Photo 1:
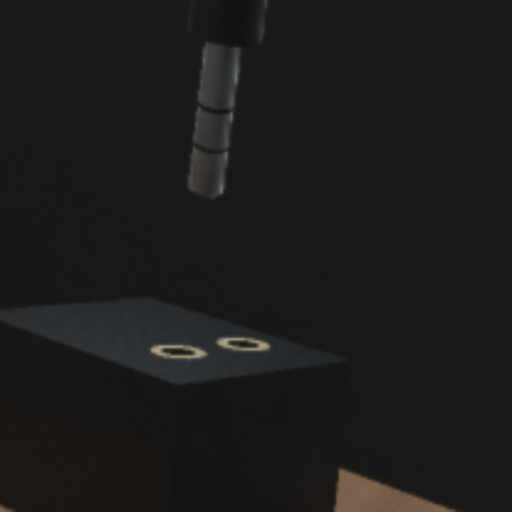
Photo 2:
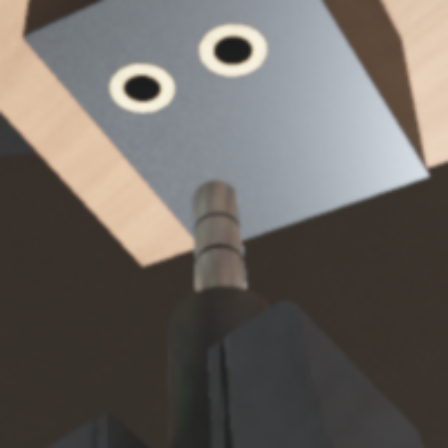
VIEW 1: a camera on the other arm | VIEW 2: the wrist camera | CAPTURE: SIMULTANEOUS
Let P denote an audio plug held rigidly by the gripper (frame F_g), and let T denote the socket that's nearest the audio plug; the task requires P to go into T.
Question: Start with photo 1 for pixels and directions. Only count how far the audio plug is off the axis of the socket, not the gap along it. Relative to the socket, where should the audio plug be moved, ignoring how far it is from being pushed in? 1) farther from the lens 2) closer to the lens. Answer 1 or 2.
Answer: 2
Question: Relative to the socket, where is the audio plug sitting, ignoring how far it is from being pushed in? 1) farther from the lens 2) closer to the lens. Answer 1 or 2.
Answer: 1
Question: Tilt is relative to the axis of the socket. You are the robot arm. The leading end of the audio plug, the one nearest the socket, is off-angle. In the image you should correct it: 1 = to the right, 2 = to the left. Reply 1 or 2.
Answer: 1
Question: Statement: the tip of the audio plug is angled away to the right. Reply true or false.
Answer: false
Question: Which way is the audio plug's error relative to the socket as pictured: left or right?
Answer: Right
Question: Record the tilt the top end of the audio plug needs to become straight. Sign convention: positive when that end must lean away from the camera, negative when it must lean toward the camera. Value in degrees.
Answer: 16°
